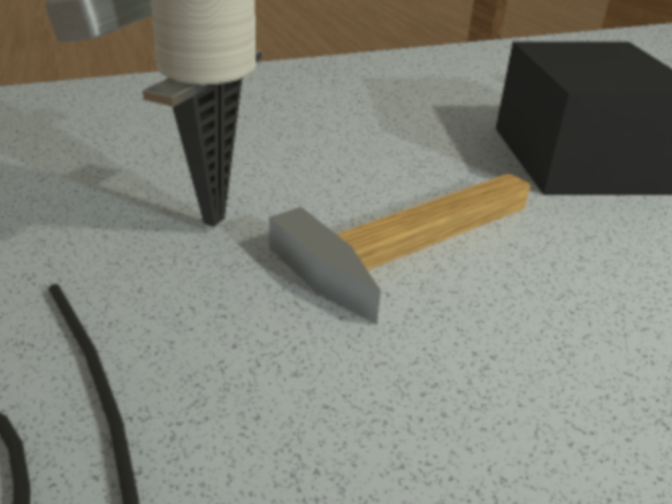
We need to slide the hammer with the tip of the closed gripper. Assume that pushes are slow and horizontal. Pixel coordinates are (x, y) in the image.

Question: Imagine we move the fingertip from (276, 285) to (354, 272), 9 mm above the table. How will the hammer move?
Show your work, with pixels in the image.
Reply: In the image, it goes mostly right.
The center of mass is at (331, 252).
The push's line passes below the center of mass.
Pushing right, below the center of mass, turns it counterclockwise.
Answer: It slides, and turns counterclockwise by about 35° (seen from above).
